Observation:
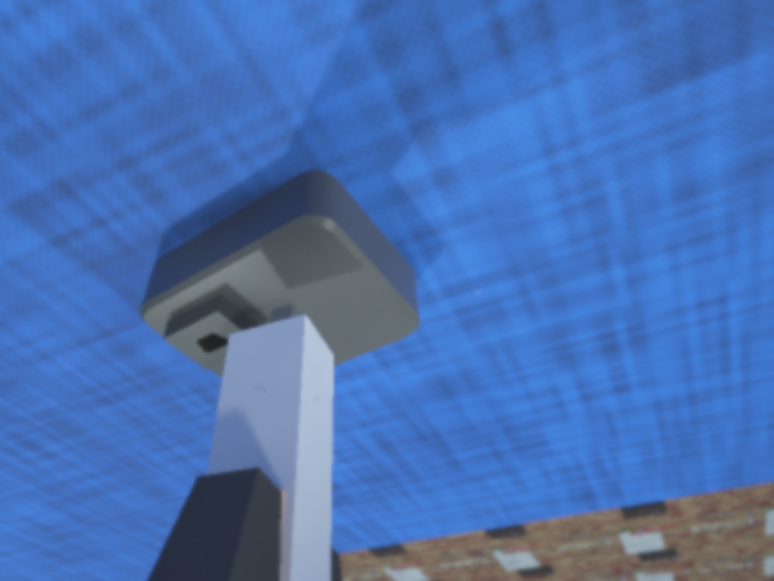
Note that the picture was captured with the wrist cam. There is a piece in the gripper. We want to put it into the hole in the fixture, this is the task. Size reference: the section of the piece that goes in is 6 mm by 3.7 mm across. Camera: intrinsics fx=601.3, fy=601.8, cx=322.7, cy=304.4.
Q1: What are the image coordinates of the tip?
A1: (285, 312)
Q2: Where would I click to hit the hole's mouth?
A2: (212, 342)
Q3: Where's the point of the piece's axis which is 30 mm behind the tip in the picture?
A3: (272, 460)
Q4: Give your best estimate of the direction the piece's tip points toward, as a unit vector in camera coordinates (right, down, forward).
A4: [0.02, -0.74, 0.67]
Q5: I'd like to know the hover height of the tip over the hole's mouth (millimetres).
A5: 0.8 mm
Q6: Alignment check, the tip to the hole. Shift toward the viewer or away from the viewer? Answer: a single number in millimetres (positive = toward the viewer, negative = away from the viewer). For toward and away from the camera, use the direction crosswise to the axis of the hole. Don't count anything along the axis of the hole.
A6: -13.0
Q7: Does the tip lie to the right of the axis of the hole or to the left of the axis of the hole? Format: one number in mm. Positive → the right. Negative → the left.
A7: 13.1
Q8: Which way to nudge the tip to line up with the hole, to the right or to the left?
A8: Left
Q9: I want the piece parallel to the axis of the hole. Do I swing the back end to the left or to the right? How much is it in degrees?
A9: 0.0°
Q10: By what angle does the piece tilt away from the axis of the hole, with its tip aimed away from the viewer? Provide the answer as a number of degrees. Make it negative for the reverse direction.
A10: 0.0
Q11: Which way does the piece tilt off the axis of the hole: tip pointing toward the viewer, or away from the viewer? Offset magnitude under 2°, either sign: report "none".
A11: none
